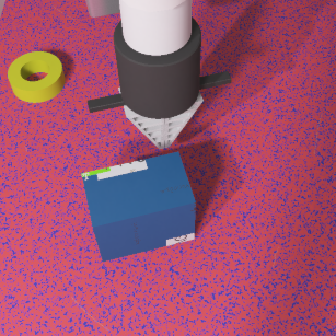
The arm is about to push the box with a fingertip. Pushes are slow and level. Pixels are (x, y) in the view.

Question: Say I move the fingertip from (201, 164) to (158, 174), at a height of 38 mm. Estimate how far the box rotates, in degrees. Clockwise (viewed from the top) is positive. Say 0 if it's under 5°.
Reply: -15
